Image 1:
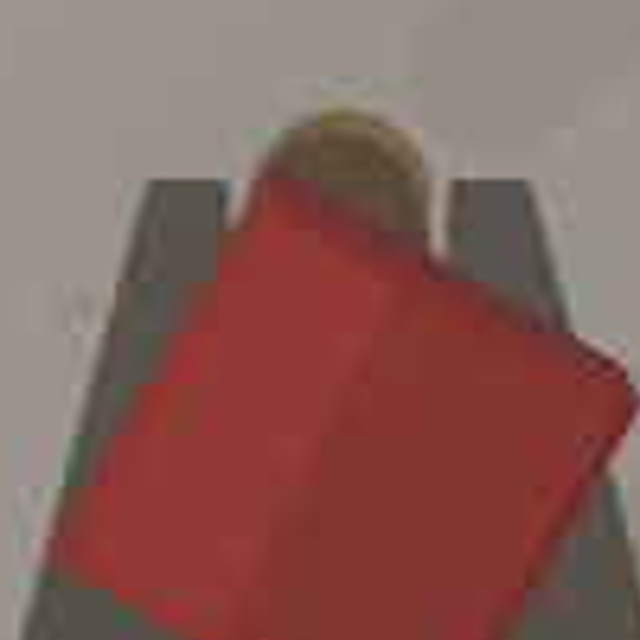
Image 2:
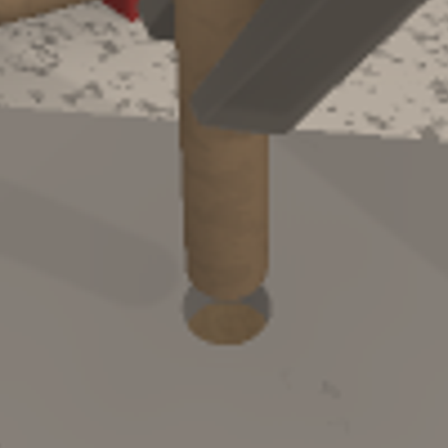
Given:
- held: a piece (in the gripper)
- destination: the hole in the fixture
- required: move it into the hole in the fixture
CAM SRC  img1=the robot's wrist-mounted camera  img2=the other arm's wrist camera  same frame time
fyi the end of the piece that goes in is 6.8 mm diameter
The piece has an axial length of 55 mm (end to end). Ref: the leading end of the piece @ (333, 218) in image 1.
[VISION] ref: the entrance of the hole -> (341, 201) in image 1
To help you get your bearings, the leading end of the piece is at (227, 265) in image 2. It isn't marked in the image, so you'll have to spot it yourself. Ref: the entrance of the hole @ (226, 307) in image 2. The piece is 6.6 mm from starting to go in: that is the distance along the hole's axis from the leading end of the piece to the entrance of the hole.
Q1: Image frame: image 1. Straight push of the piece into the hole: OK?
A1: Yes. It's lined up and straight, so slide it straight in.
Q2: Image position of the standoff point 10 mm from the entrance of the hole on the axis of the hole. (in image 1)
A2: (341, 227)
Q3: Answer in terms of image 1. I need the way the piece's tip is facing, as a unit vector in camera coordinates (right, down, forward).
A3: [-0.01, 0.01, 1.00]
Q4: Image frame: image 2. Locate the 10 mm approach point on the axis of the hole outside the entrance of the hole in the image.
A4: (224, 239)
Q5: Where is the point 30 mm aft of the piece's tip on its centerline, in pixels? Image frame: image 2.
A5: (221, 26)
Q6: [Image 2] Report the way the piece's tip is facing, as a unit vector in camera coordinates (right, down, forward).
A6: [-0.04, 0.42, 0.91]
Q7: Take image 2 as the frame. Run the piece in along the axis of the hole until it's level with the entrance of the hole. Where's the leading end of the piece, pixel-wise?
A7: (228, 310)
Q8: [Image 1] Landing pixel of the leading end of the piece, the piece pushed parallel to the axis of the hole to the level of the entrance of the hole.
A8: (333, 202)
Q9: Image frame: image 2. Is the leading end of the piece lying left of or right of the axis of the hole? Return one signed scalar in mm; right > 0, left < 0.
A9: 0
